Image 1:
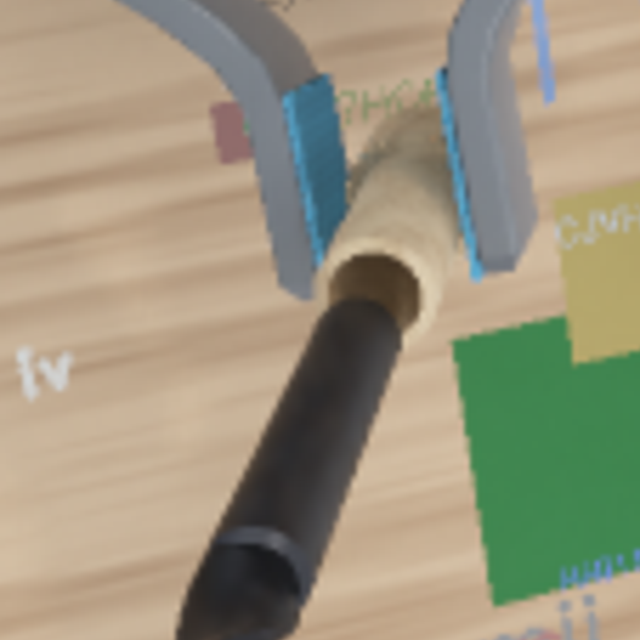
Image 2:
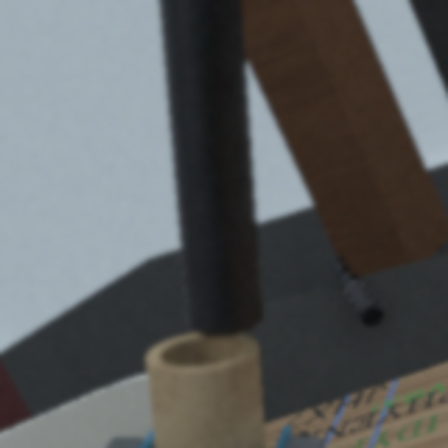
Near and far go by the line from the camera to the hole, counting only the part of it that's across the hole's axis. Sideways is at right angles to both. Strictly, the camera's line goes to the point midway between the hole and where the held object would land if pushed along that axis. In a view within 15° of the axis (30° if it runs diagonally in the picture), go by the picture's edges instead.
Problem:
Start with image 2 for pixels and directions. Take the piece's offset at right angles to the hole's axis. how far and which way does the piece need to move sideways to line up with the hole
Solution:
2.3 mm left
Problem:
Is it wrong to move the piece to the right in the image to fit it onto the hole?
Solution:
Yes
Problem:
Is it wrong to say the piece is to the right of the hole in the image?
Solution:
No
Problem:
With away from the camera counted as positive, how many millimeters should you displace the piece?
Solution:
-1.9 mm
